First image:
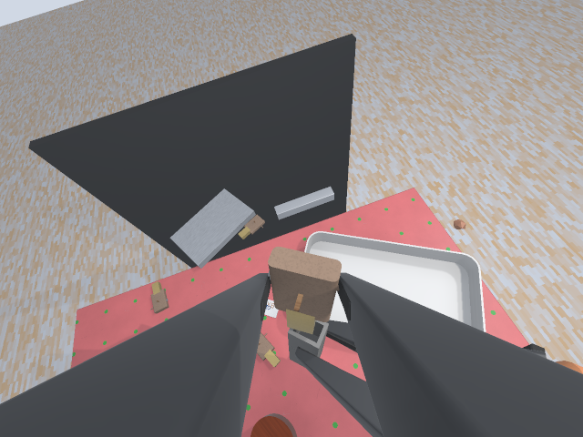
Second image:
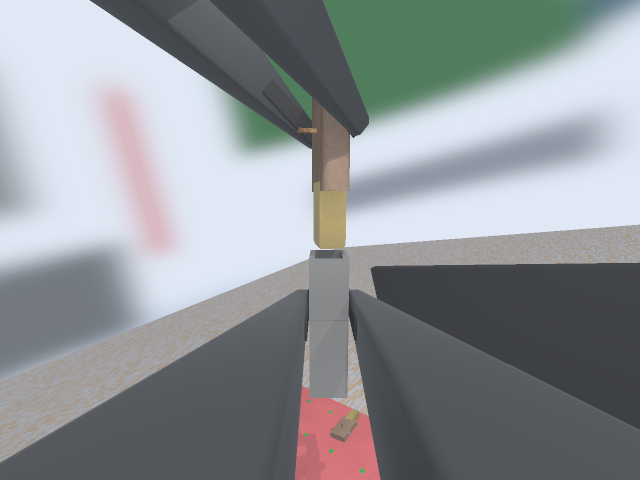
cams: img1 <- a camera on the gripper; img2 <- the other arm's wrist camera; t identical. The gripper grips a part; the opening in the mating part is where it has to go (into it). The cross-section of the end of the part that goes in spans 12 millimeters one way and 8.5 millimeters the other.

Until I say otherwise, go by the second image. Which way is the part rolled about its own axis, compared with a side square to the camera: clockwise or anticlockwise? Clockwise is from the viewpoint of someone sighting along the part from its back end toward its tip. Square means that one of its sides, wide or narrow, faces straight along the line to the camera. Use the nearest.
anticlockwise

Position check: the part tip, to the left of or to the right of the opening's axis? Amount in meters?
0.0001 m right

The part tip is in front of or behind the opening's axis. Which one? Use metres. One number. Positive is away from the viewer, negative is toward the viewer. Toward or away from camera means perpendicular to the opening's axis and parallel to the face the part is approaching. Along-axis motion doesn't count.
0.0034

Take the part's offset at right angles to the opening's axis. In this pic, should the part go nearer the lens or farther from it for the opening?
Nearer

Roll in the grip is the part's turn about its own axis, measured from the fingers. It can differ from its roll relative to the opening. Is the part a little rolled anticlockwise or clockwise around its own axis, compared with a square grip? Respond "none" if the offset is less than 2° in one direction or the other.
clockwise

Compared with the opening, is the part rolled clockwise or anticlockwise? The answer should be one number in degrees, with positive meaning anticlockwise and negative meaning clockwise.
10
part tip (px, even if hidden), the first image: [302, 322]
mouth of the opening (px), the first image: [308, 328]
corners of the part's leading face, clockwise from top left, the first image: [293, 311], [315, 318], [311, 334], [288, 327]
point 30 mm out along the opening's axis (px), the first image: [311, 300]
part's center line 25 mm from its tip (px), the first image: [303, 299]
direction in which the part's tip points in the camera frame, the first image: [0.01, 0.66, 0.75]
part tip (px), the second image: [328, 246]
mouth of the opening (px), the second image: [328, 254]
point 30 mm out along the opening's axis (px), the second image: [328, 161]
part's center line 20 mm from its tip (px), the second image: [329, 186]
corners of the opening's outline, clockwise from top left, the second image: [315, 251], [340, 251], [343, 258], [314, 258]
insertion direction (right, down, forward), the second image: [0.00, 0.99, 0.15]
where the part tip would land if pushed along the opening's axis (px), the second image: [328, 252]
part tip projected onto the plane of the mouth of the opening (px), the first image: [302, 324]

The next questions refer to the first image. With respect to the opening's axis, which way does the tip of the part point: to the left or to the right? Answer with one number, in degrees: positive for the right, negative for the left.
0
